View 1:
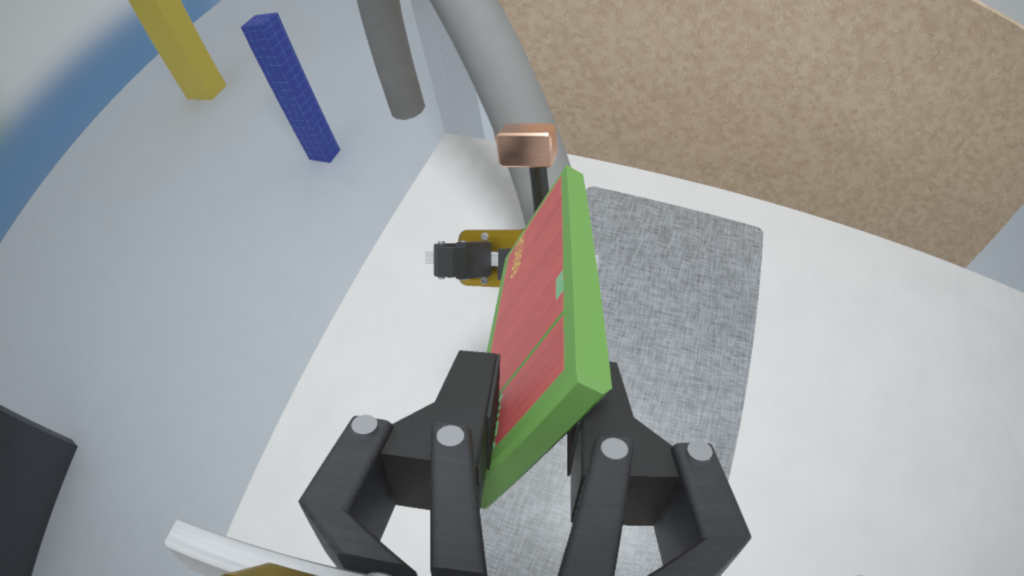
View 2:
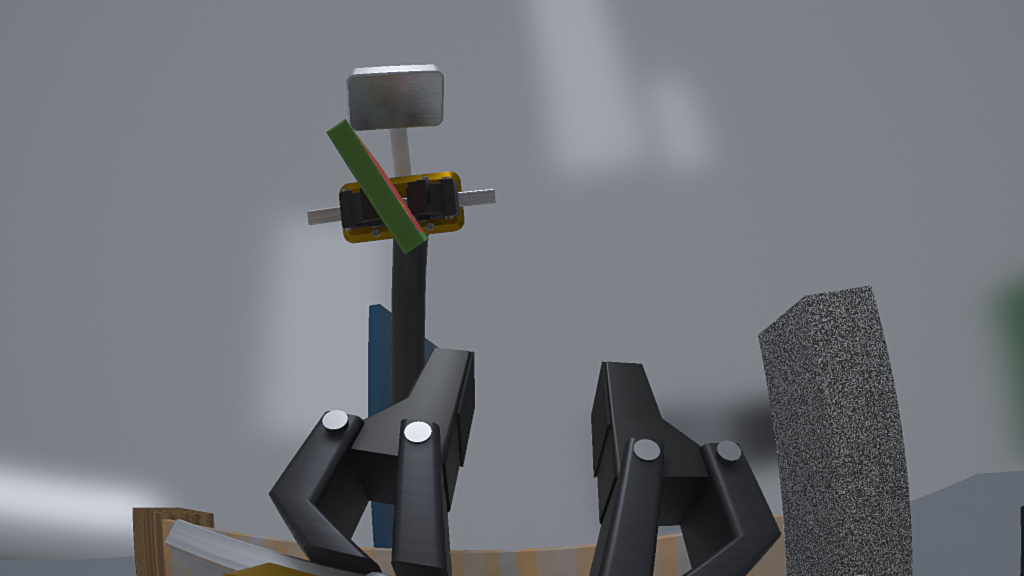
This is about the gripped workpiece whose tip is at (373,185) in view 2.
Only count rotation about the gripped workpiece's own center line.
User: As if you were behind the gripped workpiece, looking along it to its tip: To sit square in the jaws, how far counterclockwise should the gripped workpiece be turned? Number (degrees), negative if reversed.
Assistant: +27.2
